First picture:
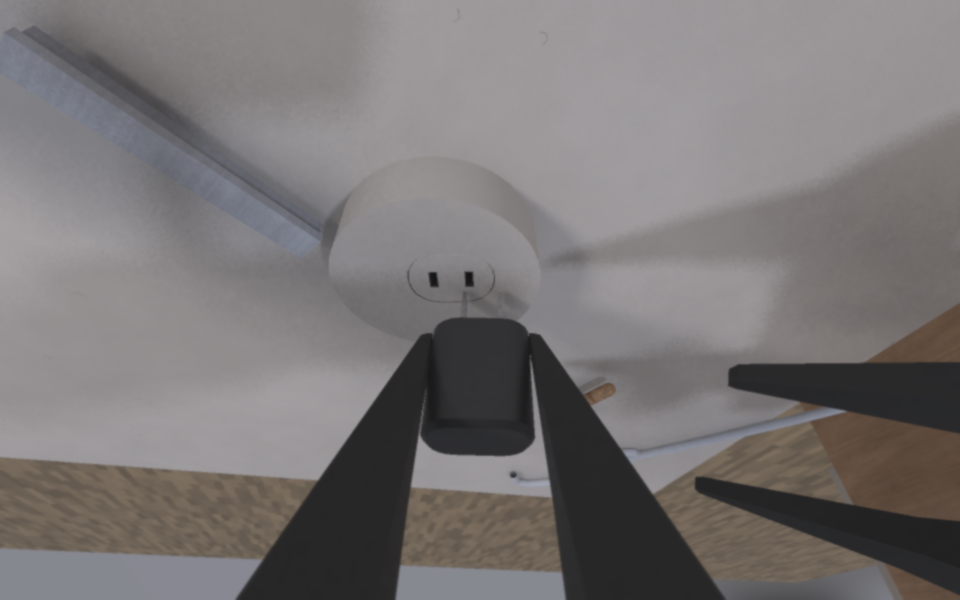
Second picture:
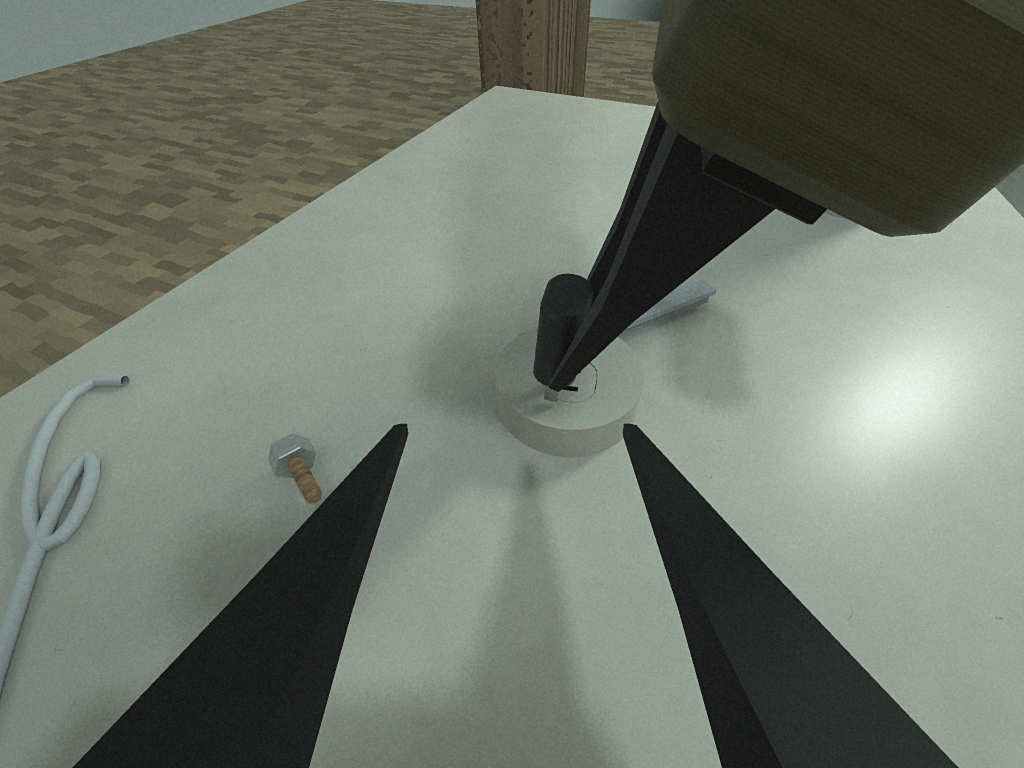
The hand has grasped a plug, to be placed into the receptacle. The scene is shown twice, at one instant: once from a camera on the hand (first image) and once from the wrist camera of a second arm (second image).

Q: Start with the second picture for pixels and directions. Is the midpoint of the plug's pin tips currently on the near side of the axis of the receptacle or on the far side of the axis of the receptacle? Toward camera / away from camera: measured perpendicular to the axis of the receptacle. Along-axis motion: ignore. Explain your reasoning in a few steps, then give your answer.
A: The second picture: tip at (552, 390), receptacle at (571, 379)
The first picture: tip at (482, 297), receptacle at (451, 279)
Let g be the gap along the axis, d the offset away from the second picture's camera, and s the offset to the right in the second picture
s ≈ -8.7 mm
In the second picture it looks -6.4 mm out along the axis: 0.68 g + 0.73 d + 0.02 s = -6.4
In the first picture it looks 11.7 mm across the axis (right is positive): -0.98 d - 0.2 s = 11.7
Solving: g = 1.8 mm, d = -10.2 mm
Final answer: Near side

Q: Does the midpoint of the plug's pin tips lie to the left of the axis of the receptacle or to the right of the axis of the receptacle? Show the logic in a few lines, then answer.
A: Tip at (552, 390), receptacle at (571, 379)
Gap along the axis ≈ 1.7 mm
Pushed straight in, it lands at (552, 392)
Its miss has a component of 17.8 px left
Scale that way ≈ 2.04 px/mm
Offset = 17.8 / 2.04 = 8.7 mm
Final answer: Left

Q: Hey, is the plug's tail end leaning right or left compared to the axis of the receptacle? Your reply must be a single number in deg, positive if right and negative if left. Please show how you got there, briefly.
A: Tip at (552, 390)
50 mm back along its center line: (566, 308)
If it were straight, that would be at (556, 309)
The difference has a component of 8.9 px right
At about 2.46 px/mm, that's 8.9 / 2.46 = 3.6 mm
Its tail end leans asin(3.6 / 50) = 4° that way, so its tip points left
Final answer: 4

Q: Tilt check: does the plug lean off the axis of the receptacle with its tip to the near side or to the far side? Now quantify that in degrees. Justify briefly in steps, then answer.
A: Tip at (552, 390)
50 mm back along its center line: (566, 308)
If it were straight, that would be at (556, 309)
The difference has a component of 1.7 px to the far side
At about 1.55 px/mm, that's 1.7 / 1.55 = 1.1 mm
Its tail end leans asin(1.1 / 50) = 1° that way, so its tip points to the near side
Final answer: 1° to the near side
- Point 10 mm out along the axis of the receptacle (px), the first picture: (450, 300)
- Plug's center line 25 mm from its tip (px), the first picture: (480, 350)
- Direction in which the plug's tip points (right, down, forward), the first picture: [0.03, -0.71, 0.71]
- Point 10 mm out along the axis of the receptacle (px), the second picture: (572, 364)
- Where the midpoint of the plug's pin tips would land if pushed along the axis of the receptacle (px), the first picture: (482, 293)

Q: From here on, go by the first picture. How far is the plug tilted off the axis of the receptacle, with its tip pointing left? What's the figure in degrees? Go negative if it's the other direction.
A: -2
